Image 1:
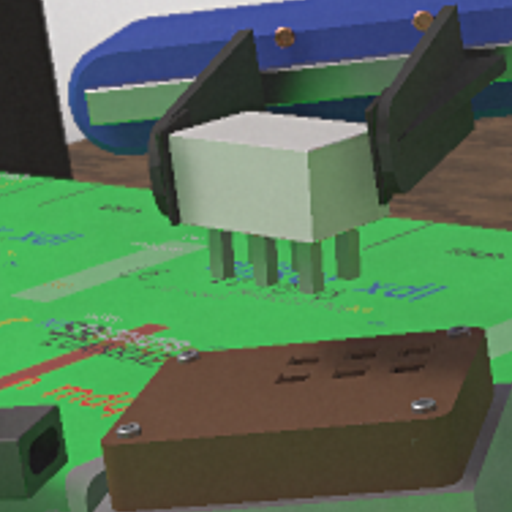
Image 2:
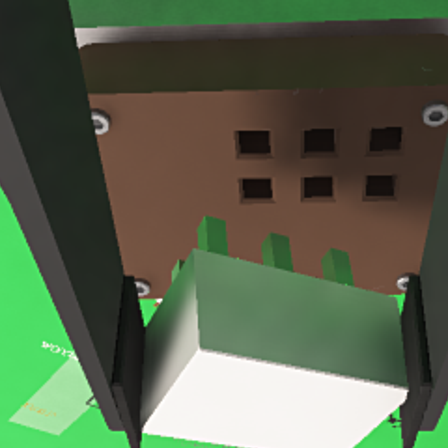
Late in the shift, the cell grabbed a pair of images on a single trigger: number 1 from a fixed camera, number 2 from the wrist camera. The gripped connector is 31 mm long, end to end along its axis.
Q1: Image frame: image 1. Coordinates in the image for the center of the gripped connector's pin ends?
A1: (285, 277)

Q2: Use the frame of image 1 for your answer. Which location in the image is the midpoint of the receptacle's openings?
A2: (355, 362)

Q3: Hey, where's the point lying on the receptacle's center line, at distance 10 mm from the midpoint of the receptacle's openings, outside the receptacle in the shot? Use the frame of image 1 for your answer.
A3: (348, 316)

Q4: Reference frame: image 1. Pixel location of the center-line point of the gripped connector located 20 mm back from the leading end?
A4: (279, 182)

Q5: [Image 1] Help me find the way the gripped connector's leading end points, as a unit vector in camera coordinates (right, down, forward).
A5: [0.06, 0.99, 0.15]

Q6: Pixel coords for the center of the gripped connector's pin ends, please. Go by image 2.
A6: (259, 262)

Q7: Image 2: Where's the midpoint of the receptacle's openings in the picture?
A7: (319, 167)

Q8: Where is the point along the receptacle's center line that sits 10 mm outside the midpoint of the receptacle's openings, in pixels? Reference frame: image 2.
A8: (321, 206)

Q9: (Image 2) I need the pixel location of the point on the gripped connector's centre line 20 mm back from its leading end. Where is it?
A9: (270, 354)

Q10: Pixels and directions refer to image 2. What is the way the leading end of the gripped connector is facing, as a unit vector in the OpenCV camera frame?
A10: [-0.09, -0.82, 0.56]

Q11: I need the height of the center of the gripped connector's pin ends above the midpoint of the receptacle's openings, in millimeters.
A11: 20.4

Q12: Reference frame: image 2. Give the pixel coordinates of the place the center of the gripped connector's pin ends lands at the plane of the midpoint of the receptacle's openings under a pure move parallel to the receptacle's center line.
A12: (260, 179)

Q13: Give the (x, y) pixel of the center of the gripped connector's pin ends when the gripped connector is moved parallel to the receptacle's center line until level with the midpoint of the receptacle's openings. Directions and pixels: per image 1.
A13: (300, 371)

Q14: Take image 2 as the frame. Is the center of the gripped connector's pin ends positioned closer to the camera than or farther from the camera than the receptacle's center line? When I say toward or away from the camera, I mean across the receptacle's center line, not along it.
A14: farther

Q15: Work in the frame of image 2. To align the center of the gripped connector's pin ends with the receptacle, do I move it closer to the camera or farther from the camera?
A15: closer

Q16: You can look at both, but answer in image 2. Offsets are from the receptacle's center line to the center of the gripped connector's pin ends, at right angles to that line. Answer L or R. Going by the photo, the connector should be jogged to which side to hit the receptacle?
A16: R

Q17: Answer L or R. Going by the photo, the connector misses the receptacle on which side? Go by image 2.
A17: L

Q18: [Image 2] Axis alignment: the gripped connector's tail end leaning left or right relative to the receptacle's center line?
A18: right

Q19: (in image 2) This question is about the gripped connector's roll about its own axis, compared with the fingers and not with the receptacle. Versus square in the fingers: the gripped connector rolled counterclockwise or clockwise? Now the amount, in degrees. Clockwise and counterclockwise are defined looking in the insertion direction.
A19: 26.4° clockwise

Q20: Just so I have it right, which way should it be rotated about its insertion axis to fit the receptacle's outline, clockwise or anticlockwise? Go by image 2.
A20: Anticlockwise
